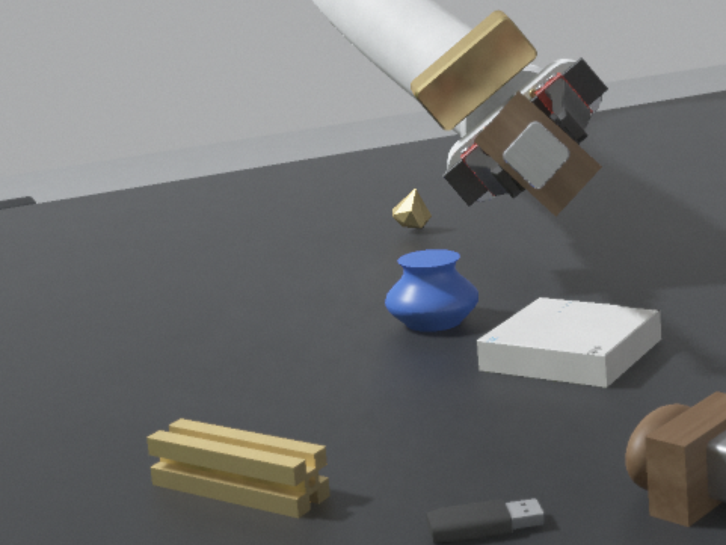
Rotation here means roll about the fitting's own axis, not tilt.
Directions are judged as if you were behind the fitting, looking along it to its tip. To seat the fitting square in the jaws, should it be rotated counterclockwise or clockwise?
counterclockwise

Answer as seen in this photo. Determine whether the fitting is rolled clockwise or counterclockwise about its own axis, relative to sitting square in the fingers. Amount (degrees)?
7° counterclockwise
